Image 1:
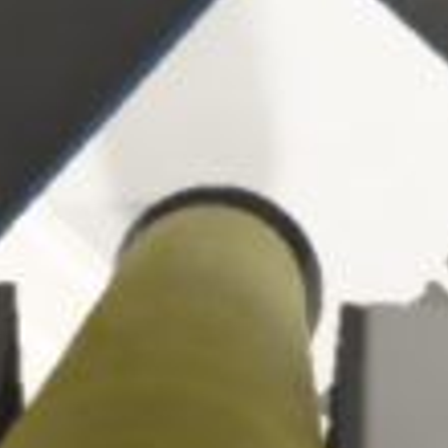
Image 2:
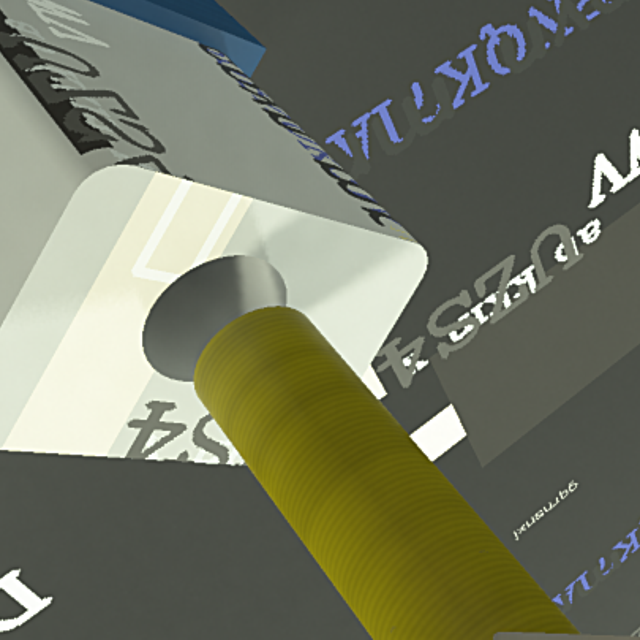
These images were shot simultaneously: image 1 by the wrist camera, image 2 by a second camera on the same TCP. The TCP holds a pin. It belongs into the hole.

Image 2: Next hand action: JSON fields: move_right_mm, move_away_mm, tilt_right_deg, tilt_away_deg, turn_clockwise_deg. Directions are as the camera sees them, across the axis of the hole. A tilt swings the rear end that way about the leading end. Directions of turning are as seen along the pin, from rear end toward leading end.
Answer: {"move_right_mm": -0.4, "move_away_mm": 0.1, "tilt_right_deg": 0, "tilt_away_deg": 0, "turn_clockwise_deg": 0}
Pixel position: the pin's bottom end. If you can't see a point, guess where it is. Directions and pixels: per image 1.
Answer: x=209, y=299
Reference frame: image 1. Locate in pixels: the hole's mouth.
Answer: x=215, y=292
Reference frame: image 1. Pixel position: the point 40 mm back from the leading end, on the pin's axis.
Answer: x=181, y=421
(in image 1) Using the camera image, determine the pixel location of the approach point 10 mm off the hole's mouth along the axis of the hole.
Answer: x=211, y=313
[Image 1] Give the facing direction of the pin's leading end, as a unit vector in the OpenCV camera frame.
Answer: [0.01, -0.13, 0.99]
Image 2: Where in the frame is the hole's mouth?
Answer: x=217, y=319
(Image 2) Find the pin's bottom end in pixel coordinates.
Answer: x=256, y=360
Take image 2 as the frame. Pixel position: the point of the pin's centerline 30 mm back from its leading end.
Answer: x=446, y=600
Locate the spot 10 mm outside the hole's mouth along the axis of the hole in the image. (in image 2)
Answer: x=269, y=385
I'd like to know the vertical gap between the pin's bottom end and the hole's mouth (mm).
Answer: 7 mm
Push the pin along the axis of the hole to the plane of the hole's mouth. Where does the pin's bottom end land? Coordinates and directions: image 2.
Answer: x=221, y=315
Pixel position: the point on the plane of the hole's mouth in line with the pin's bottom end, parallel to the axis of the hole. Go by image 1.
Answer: x=212, y=286
